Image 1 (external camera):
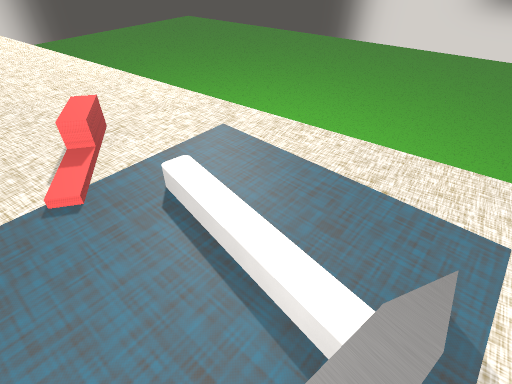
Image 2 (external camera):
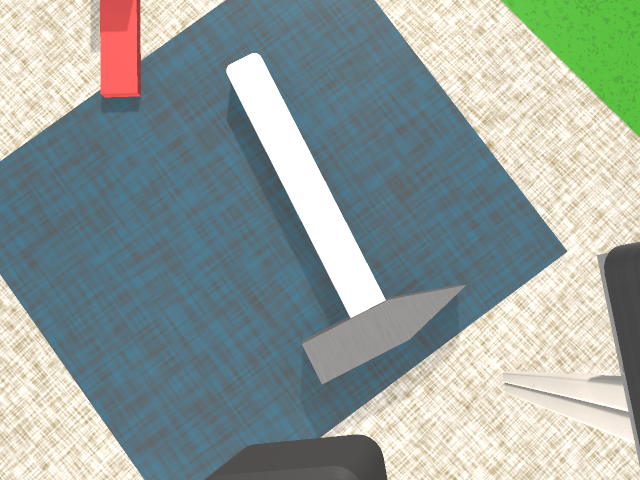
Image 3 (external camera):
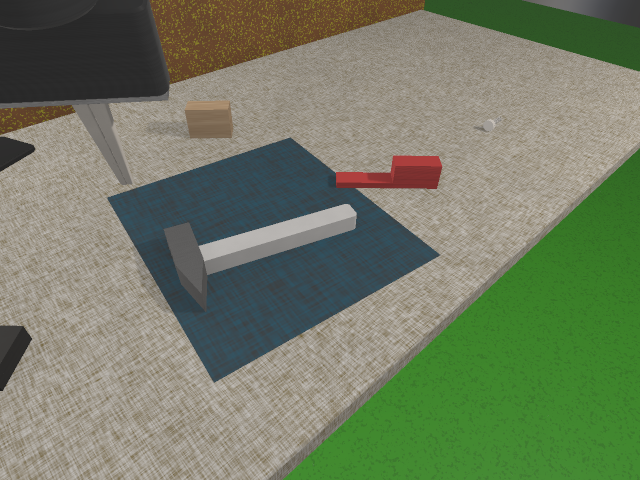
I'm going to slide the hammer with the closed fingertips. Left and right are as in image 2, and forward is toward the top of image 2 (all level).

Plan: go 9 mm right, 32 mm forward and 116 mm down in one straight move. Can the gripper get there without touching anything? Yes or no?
Yes
